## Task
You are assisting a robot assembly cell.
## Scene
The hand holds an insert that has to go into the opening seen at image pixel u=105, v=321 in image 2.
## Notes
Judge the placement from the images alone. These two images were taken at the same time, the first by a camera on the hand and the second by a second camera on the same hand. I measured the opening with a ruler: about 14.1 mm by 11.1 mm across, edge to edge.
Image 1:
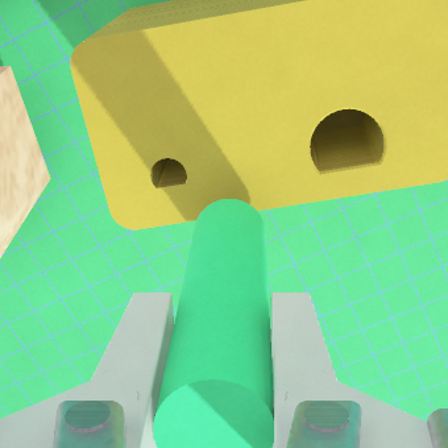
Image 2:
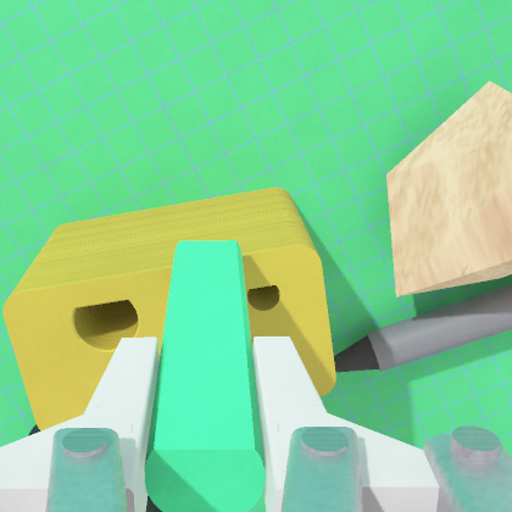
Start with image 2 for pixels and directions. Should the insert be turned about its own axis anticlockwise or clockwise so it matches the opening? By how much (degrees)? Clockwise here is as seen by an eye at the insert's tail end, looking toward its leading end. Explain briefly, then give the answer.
Across its leading end, its midline runs from (174, 258) to (242, 258)
Matched to the opening, that would run from (174, 264) to (241, 253)
So it's rolled about 10° clockwise
So: anticlockwise, 10°

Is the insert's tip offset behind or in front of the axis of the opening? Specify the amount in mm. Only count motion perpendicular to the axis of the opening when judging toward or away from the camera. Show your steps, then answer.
Image 2: leading end at (208, 258), opening at (105, 321)
Image 1: leading end at (229, 233), opening at (347, 147)
Let g be the gap along the axis, d the offset away from image 2's camera, and s the offset to the right in image 2
s ≈ 18.9 mm
In image 2 it looks -18.1 mm out along the axis: 0.44 g + 0.89 d - 0.13 s = -18.1
In image 1 it looks 7.0 mm out along the axis: 0.29 g - 0.8 d - 0.53 s = 7.0
Solving: g = 4.3 mm, d = -19.7 mm
So: in front, 19.7 mm

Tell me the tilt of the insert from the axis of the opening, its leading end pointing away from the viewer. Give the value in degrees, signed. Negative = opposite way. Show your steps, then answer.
If it were straight, the insert would be seen about 20° from end-on
It's seen about 22° from end-on
Its tail end leans 22 - 20 = 2° away from the viewer, so its leading end points toward the viewer
So: -2
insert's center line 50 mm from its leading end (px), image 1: (220, 359)
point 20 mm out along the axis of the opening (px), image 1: (359, 180)
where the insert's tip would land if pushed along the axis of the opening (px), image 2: (208, 251)
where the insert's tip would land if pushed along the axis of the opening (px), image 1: (230, 225)

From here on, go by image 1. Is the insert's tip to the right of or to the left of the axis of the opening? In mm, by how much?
left, 23.9 mm

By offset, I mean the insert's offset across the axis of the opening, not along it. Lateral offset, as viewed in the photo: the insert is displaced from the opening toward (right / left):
Left
